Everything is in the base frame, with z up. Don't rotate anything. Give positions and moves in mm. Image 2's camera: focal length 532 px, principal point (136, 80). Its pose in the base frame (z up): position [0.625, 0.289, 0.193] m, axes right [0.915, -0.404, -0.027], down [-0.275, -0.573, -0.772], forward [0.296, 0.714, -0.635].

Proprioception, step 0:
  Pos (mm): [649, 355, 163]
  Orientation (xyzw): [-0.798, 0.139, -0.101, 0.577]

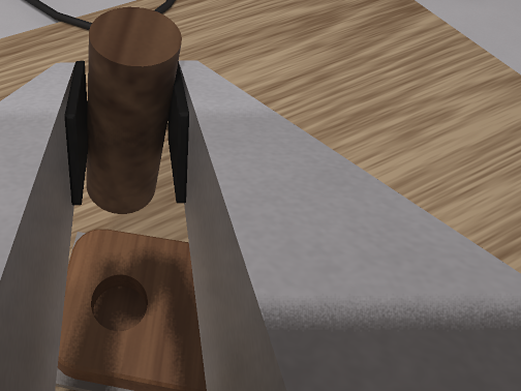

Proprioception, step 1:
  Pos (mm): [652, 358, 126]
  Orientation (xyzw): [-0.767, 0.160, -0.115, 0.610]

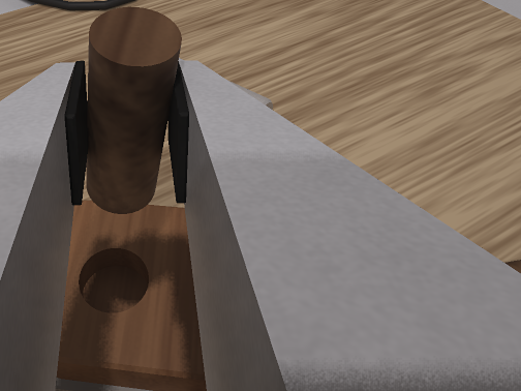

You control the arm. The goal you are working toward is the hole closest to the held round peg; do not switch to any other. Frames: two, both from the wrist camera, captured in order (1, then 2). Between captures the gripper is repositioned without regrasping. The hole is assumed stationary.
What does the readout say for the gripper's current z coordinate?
126
